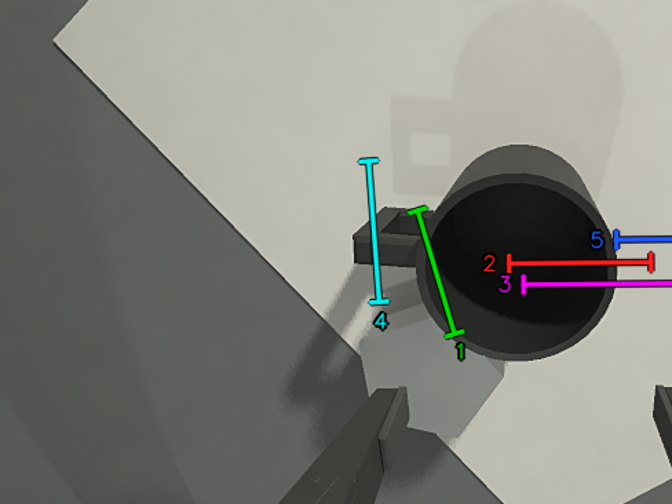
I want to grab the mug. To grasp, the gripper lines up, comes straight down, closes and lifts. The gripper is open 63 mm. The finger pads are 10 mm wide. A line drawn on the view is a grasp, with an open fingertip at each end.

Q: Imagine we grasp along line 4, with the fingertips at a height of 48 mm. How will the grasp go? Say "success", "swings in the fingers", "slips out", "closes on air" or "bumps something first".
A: success
